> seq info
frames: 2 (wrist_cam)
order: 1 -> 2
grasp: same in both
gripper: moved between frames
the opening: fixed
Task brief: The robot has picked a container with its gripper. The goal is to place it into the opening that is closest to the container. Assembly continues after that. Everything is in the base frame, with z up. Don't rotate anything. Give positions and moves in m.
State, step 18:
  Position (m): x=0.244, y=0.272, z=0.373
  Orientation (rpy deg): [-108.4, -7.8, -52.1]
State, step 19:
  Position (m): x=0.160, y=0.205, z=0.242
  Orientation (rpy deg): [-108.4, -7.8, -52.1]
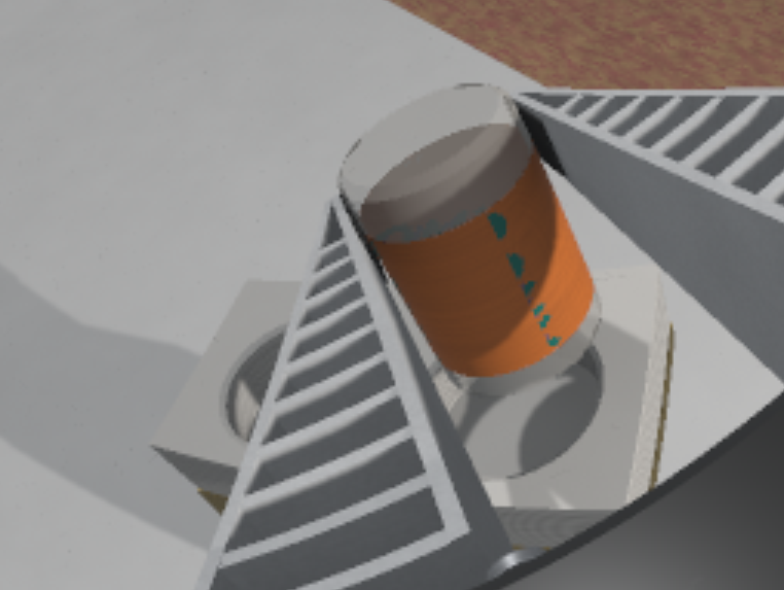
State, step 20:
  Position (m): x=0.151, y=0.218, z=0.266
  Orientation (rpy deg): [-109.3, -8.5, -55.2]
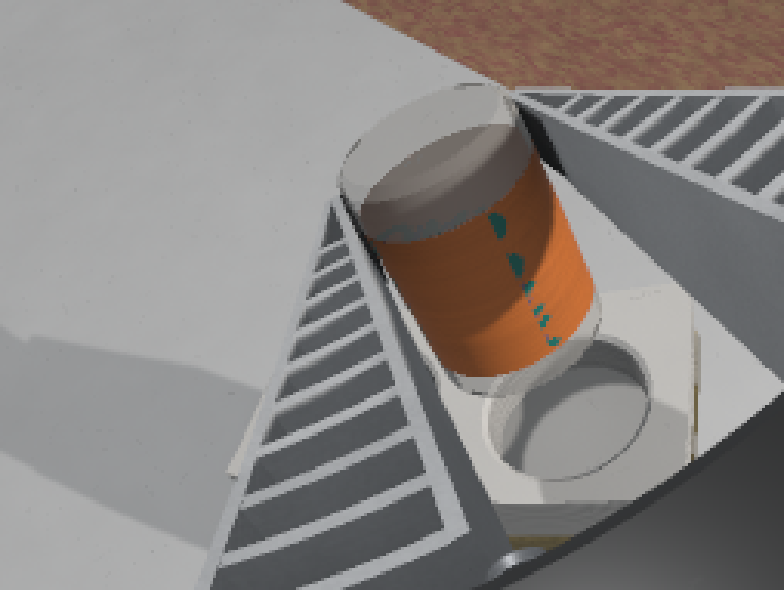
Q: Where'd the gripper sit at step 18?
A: x=0.244, y=0.272, z=0.373
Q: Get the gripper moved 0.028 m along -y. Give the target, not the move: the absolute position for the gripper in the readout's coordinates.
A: x=0.151, y=0.190, z=0.266
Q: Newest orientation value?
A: [-109.3, -8.5, -55.2]
